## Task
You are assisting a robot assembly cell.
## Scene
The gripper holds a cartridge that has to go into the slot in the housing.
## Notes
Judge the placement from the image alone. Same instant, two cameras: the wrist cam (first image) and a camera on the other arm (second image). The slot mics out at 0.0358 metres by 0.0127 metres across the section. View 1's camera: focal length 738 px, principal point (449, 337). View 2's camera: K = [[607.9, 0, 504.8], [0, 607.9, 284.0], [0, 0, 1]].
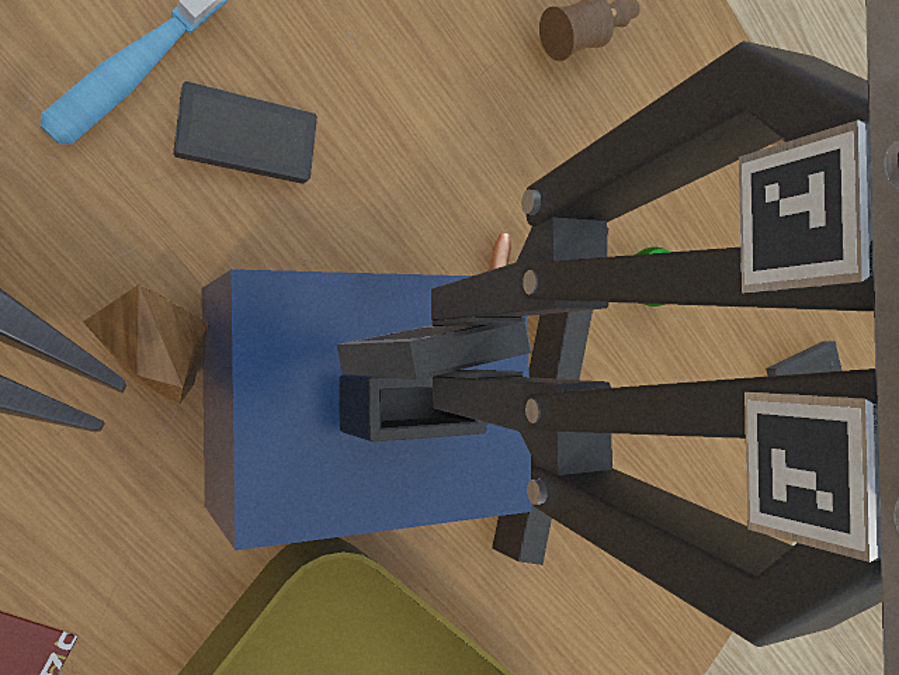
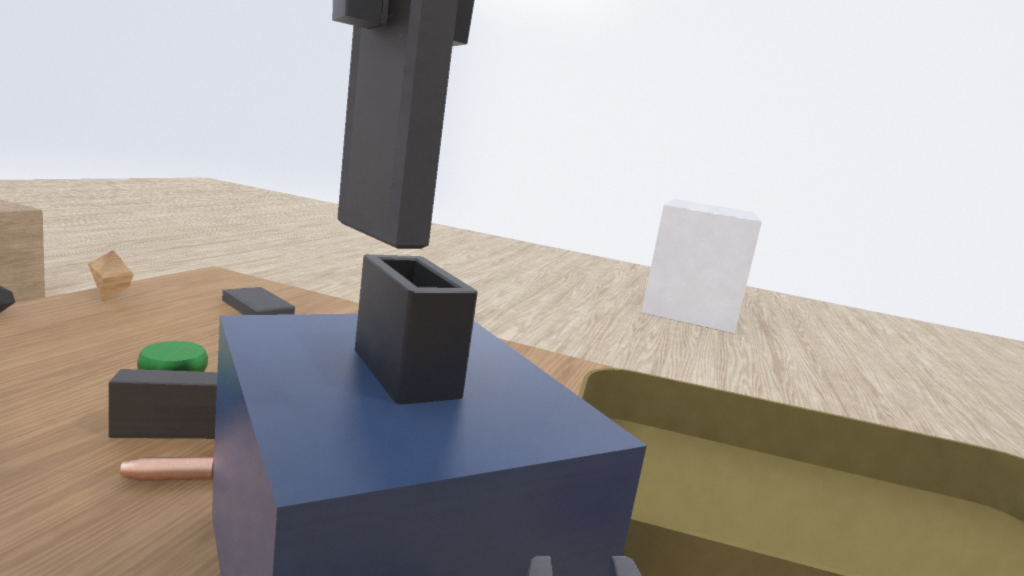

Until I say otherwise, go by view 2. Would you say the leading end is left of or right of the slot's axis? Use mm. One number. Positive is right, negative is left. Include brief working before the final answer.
Leading end at (380, 235), slot at (417, 271)
Gap along the axis ≈ 14.7 mm
Pushed straight in, it lands at (374, 290)
Its miss has a component of 39.9 px left
Scale that way ≈ 3.52 px/mm
Offset = 39.9 / 3.52 = 11.3 mm
Answer: -11.3
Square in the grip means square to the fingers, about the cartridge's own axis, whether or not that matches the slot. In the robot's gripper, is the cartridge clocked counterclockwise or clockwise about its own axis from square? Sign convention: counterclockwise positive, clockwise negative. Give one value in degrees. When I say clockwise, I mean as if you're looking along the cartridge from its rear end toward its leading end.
10
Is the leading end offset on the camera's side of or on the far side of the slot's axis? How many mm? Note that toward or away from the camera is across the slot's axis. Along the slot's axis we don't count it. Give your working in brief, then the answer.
View 2: leading end at (380, 235), slot at (417, 271)
View 1: leading end at (386, 349), slot at (430, 406)
Let g be the gap along the axis, d the offset away from view 2's camera, and s the offset to the right in view 2
s ≈ -11.3 mm
In view 2 it looks 8.1 mm out along the axis: 0.97 g + 0.23 d + 0.01 s = 8.1
In view 1 it looks -16.5 mm out along the axis: 0.41 g + 0.9 d - 0.16 s = -16.5
Solving: g = 14.9 mm, d = -27.1 mm
Answer: Camera's side, 27.1 mm
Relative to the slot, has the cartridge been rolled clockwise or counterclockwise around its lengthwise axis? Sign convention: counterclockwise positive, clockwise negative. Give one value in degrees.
10
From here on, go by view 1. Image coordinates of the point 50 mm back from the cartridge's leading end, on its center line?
(455, 347)
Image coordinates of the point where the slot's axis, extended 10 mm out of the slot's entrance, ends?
(442, 408)
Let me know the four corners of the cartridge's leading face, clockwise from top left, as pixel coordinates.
(339, 347), (427, 329), (430, 350), (343, 369)
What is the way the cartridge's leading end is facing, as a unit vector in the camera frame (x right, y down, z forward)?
[-0.43, 0.02, 0.90]
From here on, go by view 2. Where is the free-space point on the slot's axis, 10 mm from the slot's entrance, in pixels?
(420, 239)
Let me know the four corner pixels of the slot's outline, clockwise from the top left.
(379, 257), (415, 258), (459, 287), (419, 286)
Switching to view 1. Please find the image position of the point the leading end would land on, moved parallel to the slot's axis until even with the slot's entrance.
(371, 349)
